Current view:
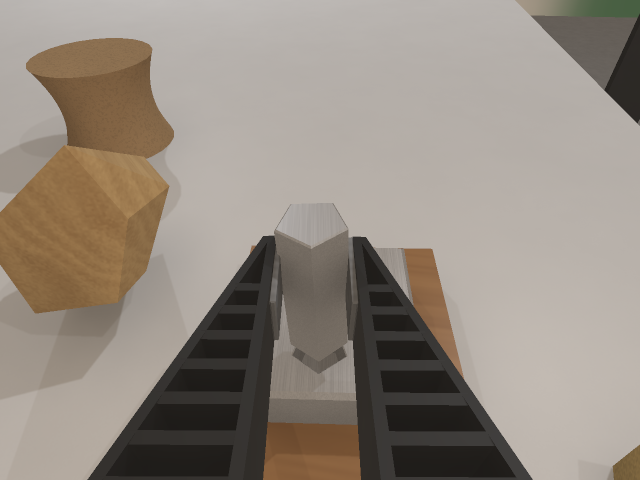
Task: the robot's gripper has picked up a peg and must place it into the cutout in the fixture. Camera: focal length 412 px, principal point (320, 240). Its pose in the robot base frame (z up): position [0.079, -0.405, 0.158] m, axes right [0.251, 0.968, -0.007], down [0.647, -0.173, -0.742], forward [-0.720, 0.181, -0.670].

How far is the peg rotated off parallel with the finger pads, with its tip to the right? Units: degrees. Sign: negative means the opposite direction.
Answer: 3

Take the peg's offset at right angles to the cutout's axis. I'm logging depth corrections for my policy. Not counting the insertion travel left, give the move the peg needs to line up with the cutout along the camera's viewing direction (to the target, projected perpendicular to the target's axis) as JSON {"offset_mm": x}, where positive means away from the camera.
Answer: {"offset_mm": 2.9}

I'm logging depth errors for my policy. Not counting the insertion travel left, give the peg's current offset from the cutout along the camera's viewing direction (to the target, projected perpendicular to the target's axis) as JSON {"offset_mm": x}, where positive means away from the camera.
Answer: {"offset_mm": -2.9}

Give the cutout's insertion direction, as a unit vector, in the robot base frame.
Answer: [0.00, 0.00, -1.00]

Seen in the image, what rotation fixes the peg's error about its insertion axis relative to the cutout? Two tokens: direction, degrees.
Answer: clockwise 2

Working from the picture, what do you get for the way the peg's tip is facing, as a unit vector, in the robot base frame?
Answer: [0.01, 0.03, -1.00]

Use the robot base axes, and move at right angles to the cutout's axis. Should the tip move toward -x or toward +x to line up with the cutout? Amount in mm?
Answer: -x, 2.7 mm

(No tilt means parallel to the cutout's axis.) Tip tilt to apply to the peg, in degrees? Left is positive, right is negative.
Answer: +2°

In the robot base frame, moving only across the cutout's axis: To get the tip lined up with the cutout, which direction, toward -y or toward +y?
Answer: +y

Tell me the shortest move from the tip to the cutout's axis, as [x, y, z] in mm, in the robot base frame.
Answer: [-2.7, 0.8, 0.0]

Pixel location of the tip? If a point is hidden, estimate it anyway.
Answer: (318, 336)

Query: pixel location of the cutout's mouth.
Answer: (319, 347)

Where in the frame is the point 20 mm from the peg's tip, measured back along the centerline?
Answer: (316, 296)

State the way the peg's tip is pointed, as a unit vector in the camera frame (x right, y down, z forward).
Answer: [0.04, 0.74, 0.67]

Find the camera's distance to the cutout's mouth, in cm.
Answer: 14.7 cm

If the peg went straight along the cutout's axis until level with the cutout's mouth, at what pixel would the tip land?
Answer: (319, 354)

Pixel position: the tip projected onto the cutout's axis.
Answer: (319, 329)
